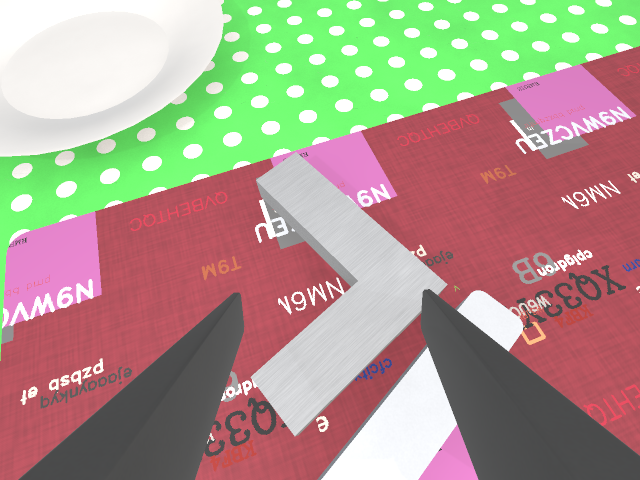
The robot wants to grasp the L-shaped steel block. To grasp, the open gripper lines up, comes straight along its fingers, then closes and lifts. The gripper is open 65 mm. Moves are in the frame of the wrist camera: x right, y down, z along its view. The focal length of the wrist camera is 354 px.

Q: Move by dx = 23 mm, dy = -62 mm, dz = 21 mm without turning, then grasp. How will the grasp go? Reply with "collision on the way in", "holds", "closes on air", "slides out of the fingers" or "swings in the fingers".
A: closes on air

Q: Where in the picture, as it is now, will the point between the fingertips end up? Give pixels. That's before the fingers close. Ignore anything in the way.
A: [384, 153]

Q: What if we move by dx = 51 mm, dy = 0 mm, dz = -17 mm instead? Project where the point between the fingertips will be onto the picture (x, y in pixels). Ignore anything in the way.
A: [493, 319]

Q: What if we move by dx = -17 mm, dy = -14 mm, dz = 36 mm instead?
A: [292, 264]

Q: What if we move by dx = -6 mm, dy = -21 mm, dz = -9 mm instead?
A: [313, 252]

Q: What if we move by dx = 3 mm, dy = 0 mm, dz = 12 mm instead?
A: [338, 303]
